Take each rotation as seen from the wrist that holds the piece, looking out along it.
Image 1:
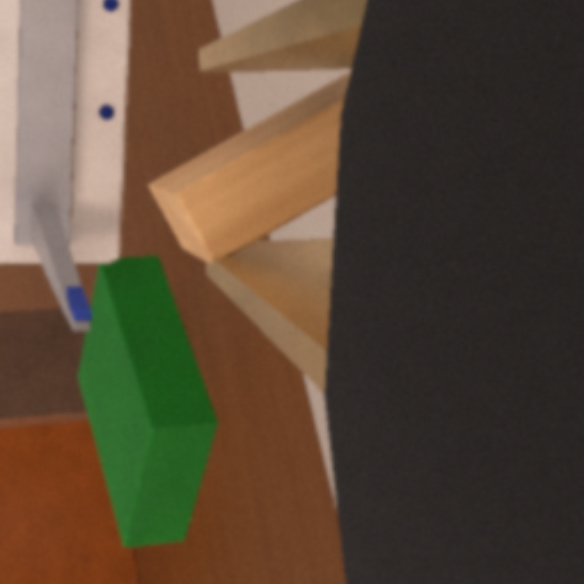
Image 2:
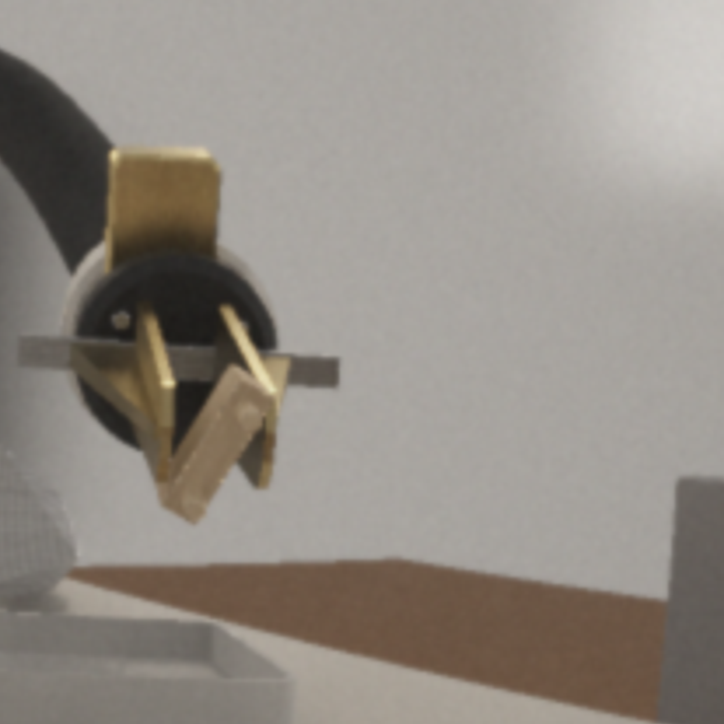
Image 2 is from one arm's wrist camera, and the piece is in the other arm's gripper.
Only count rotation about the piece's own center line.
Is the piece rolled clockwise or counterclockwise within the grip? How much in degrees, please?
counterclockwise, 27°
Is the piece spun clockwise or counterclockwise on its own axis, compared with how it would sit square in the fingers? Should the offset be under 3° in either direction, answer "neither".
counterclockwise
